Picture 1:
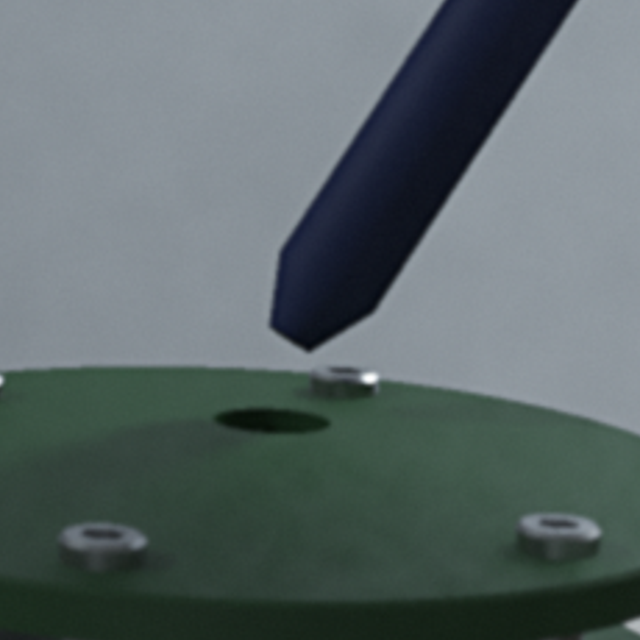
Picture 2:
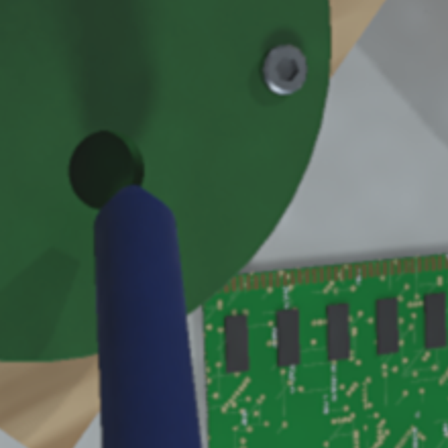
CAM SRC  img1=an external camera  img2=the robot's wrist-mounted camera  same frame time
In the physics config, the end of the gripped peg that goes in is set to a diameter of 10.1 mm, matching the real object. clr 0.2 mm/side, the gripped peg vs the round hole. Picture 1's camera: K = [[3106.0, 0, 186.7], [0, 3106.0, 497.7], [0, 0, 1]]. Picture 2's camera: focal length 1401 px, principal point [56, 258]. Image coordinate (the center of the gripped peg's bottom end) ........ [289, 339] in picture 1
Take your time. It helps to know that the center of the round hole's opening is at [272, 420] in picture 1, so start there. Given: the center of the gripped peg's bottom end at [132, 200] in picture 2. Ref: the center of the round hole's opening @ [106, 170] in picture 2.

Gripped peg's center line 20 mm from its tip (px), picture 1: [413, 150]
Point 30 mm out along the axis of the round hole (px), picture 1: [289, 76]
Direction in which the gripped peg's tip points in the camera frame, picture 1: [-0.55, 0.84, -0.03]
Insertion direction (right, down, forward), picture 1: [-0.04, 0.97, 0.24]
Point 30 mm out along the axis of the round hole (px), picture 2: [198, 185]
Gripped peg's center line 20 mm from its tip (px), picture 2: [140, 300]
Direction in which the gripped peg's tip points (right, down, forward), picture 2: [0.00, -0.60, 0.80]
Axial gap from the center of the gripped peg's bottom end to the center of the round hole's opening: 7 mm
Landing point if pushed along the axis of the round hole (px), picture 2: [114, 196]
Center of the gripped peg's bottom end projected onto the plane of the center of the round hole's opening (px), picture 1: [285, 413]
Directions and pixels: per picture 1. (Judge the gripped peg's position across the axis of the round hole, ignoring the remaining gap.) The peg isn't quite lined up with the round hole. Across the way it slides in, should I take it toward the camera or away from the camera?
toward
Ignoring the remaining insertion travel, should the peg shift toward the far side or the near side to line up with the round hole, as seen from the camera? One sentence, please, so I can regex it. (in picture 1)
It should shift toward the near side.
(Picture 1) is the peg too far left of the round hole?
no
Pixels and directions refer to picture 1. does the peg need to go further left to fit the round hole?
yes
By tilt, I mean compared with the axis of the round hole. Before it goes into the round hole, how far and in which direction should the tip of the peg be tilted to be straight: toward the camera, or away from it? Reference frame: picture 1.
17° away from the camera
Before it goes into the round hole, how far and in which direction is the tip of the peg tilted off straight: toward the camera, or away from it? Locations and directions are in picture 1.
17° toward the camera
